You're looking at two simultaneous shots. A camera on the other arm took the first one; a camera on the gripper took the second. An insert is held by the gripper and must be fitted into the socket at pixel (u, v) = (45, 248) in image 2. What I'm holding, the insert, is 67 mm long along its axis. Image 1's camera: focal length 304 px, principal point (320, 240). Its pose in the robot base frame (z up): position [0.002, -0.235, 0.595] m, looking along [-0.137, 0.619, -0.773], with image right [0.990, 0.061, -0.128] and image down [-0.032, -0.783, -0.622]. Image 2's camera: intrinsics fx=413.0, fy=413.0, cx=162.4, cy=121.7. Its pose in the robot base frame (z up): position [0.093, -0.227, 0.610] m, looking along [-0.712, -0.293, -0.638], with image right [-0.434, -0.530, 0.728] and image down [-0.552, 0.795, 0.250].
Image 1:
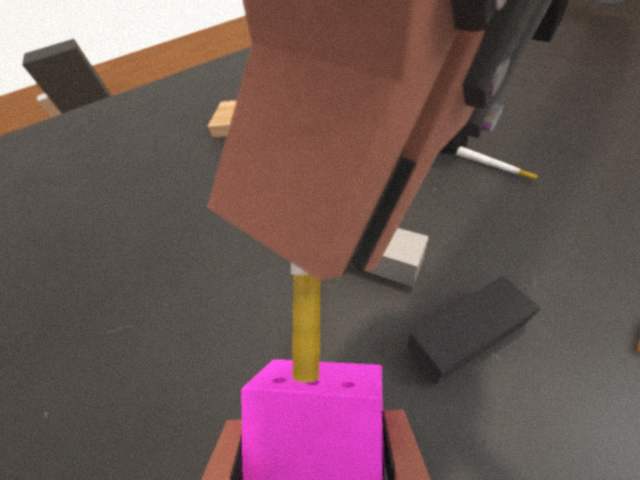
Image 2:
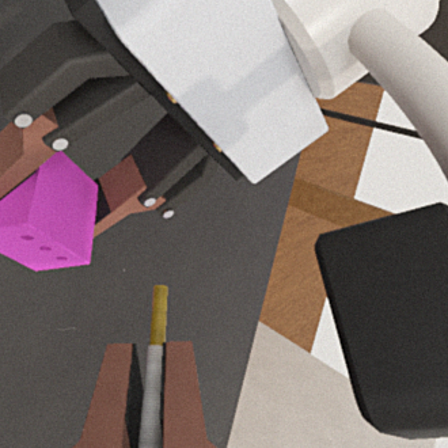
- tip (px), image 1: (305, 377)
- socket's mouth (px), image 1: (312, 382)
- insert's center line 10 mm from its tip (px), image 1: (306, 303)
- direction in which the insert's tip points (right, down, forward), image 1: [-0.01, 1.00, -0.09]
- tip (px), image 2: (160, 286)
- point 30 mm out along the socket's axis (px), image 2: (26, 346)
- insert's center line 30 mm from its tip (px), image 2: (152, 430)
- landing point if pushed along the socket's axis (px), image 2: (161, 215)

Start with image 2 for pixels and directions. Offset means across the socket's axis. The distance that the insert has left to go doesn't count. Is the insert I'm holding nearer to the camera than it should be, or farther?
It's nearer than it should be.

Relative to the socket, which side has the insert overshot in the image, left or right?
Right

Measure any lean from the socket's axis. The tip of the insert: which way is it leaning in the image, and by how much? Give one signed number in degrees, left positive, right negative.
-3°

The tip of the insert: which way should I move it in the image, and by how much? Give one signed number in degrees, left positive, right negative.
3°

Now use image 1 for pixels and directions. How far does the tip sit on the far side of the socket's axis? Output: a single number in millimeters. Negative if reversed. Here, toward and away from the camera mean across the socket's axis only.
-49
